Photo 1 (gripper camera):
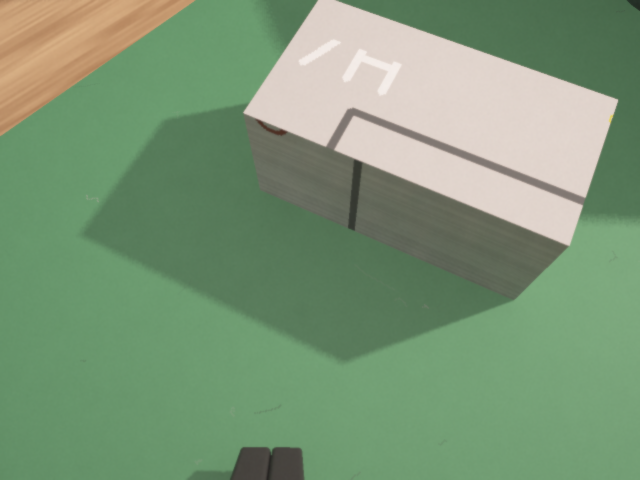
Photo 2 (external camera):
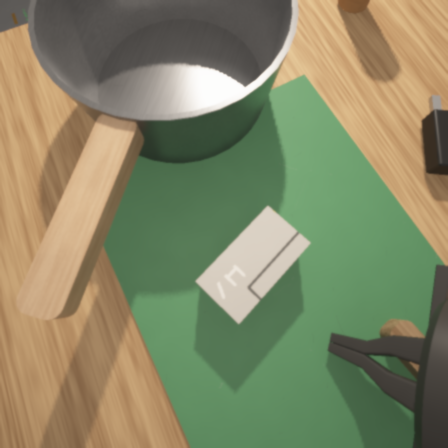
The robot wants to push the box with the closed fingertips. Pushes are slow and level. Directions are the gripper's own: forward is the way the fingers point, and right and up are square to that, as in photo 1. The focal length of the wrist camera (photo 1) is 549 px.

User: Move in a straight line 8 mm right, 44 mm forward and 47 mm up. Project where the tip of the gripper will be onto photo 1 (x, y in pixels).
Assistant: (318, 168)

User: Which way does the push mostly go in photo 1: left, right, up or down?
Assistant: up

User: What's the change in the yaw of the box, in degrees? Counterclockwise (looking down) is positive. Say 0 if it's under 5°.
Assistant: -22

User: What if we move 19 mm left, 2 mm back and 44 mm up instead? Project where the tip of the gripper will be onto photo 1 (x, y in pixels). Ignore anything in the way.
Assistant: (140, 244)

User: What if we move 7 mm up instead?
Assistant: (270, 434)
